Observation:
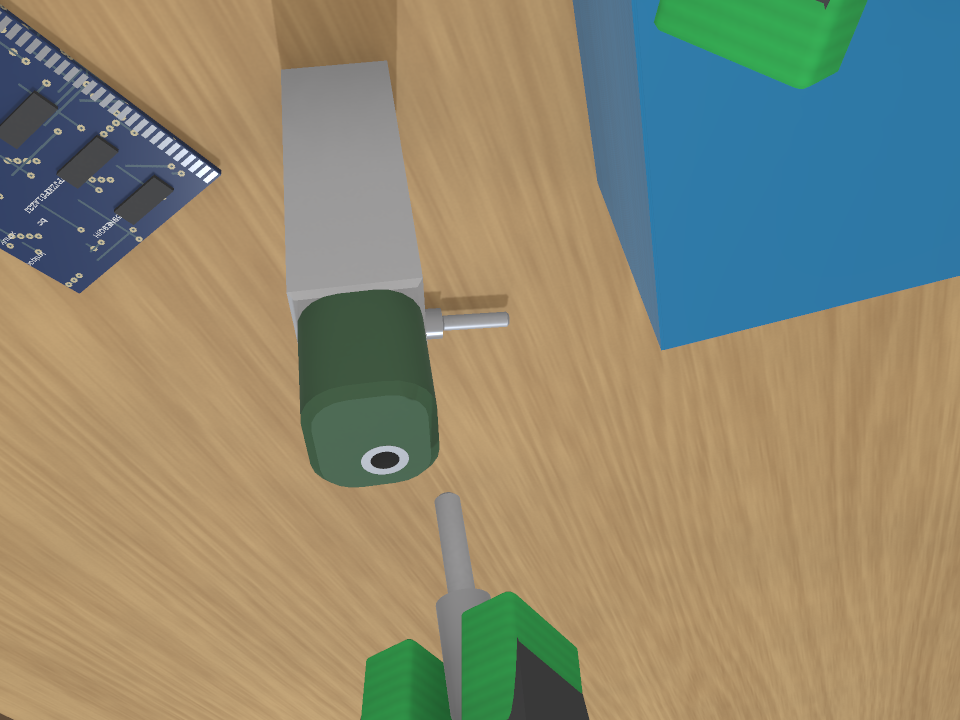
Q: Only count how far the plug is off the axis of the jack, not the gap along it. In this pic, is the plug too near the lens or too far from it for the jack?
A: Too far

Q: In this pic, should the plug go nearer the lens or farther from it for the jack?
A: Nearer

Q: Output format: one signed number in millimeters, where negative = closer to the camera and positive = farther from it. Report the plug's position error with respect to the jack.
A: 3.9

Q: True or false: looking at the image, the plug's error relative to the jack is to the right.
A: True

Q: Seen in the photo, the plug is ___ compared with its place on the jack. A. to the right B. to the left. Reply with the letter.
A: A

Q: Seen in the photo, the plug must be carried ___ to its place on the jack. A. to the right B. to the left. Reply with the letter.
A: B
